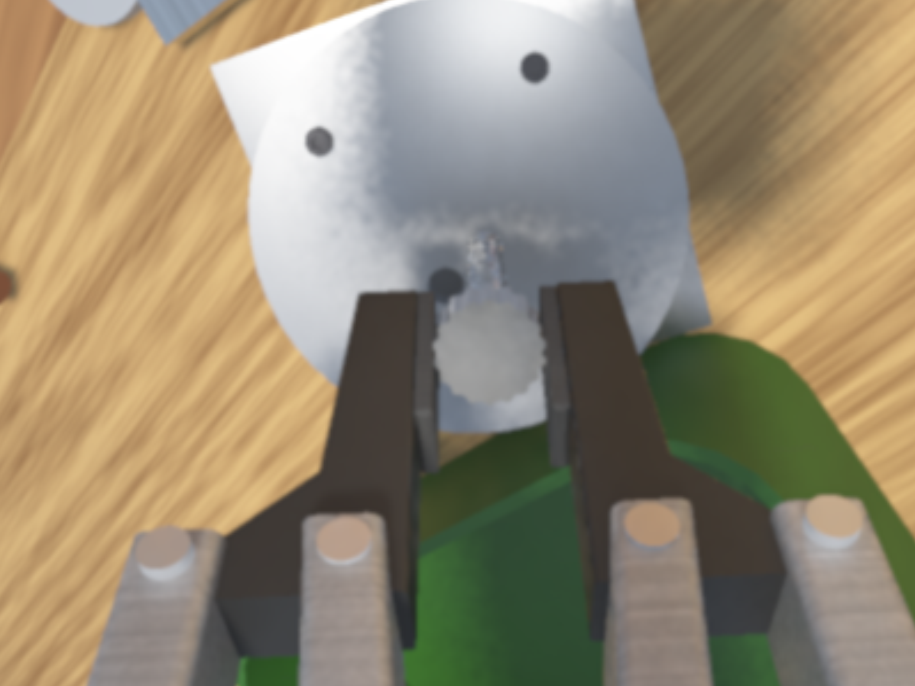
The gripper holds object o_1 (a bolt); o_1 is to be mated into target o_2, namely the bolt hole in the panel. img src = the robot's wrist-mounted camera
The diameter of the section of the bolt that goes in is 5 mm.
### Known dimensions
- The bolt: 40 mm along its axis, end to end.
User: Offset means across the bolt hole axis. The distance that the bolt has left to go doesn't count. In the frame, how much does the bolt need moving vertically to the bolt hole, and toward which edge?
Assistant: 7.8 mm, toward the bottom edge
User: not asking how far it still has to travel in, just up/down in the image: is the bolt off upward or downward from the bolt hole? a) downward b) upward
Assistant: b
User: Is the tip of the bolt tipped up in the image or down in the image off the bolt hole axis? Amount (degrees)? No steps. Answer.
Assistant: Up, 3°
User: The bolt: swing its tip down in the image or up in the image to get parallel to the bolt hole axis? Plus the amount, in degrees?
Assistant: Down, 3°
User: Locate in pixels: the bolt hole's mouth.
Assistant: [446, 286]
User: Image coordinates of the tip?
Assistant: [484, 247]
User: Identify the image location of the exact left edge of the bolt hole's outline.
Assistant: [427, 285]
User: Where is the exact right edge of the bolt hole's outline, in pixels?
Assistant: [464, 286]
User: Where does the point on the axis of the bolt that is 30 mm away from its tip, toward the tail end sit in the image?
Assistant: [488, 321]
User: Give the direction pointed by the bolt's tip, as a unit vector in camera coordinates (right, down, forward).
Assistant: [-0.02, -0.44, 0.90]
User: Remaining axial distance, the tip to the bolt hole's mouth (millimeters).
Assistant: 7.6 mm
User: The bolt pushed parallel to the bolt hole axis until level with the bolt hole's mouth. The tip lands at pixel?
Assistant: [485, 235]
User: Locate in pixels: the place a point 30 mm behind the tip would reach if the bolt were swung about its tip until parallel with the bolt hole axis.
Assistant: [478, 309]
